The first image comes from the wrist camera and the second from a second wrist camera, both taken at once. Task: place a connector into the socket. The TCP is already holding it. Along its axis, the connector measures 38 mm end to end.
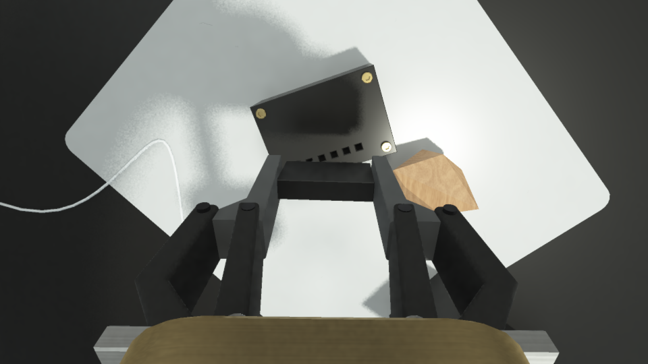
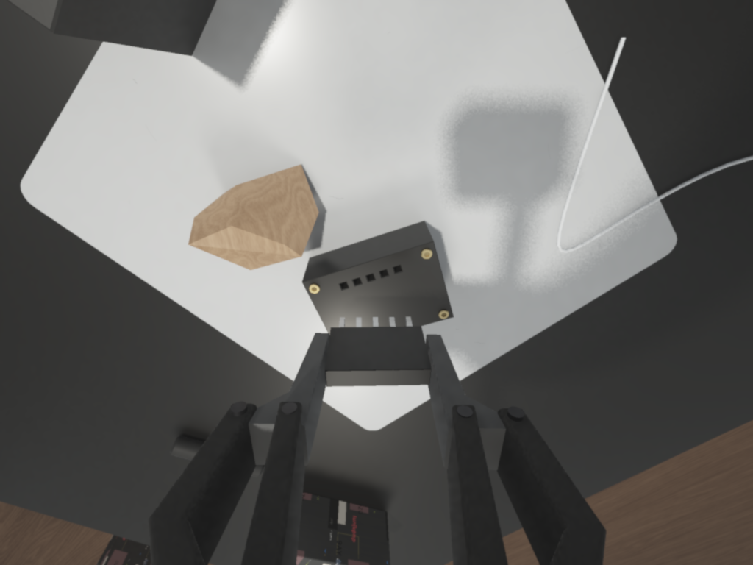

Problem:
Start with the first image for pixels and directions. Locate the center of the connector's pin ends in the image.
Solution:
(329, 163)

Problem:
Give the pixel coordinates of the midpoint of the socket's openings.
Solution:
(333, 154)

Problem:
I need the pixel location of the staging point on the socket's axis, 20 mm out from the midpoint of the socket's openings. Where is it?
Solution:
(332, 164)

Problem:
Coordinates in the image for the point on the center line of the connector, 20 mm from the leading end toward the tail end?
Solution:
(327, 176)

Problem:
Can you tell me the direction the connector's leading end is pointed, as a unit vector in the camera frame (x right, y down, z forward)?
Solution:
[0.06, -0.36, 0.93]

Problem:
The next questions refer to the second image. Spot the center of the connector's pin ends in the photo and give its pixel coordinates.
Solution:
(375, 319)

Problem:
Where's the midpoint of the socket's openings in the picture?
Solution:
(370, 277)

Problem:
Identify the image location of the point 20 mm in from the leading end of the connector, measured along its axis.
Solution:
(376, 346)

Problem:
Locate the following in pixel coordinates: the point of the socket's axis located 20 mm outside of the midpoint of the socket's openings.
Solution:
(371, 297)

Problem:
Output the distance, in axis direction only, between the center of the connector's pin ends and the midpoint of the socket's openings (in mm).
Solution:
32

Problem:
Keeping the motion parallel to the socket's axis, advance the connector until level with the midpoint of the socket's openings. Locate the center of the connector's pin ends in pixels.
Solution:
(373, 285)

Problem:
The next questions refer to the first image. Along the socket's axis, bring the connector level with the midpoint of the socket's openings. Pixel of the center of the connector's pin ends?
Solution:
(331, 147)

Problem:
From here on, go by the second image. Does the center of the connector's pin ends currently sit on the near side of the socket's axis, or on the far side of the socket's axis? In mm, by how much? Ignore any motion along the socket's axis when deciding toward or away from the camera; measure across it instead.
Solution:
5 mm to the far side

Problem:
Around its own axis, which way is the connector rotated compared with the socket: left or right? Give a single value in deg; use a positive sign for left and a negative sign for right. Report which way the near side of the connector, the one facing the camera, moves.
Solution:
-19

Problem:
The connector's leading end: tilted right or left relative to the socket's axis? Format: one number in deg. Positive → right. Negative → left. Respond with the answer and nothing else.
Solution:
0

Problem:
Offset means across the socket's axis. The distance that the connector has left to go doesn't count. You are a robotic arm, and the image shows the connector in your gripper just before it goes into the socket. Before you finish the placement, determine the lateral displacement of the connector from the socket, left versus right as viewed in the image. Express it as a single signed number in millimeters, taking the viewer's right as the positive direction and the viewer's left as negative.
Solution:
+1 mm

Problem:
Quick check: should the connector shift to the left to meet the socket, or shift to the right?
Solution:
It should shift to the left.

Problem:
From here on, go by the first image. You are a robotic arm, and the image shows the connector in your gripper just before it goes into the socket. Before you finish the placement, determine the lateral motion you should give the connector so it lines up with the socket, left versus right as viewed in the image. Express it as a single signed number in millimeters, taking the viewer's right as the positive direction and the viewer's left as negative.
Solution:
+2 mm

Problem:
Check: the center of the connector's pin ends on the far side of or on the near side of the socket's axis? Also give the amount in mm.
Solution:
5 mm to the near side

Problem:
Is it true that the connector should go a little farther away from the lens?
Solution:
Yes
